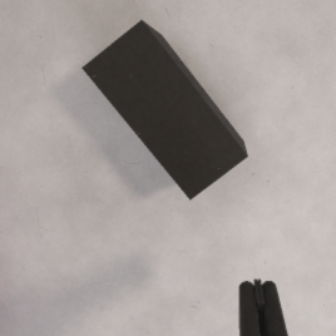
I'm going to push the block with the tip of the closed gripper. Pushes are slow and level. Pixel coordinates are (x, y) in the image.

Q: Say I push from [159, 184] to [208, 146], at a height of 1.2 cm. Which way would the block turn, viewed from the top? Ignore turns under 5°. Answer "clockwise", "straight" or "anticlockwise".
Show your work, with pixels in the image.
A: In the image, it goes mostly right.
The center of mass is at [174, 109].
The push's line passes below the center of mass.
Pushing right, below the center of mass, turns it counterclockwise.
Answer: anticlockwise
